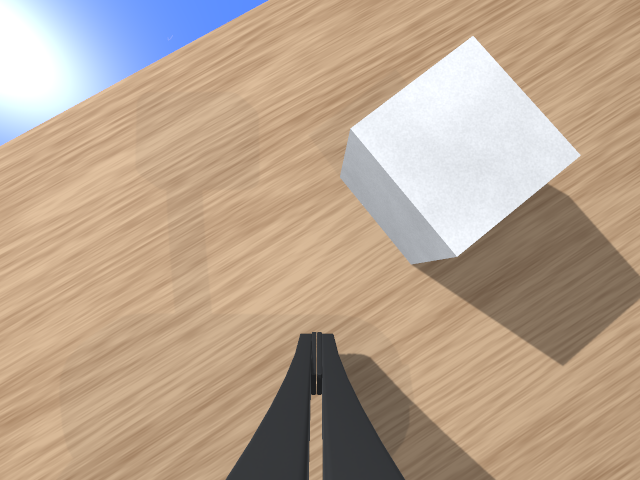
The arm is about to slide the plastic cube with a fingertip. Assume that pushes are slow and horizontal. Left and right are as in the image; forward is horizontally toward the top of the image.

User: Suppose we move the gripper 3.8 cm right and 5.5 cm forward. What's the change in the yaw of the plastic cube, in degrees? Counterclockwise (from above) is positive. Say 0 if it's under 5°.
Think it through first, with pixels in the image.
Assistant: The push goes from (316, 341) to (401, 213).
In the image, it goes mostly up.
The center of mass is at (437, 168). Projected to the push's height, it's at (424, 179).
The push's line passes through the center of mass.
Pushing up, through the center of mass, slides it with almost no turn.
Answer: 0

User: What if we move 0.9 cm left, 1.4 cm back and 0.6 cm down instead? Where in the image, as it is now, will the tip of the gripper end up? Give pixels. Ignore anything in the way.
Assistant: (296, 371)
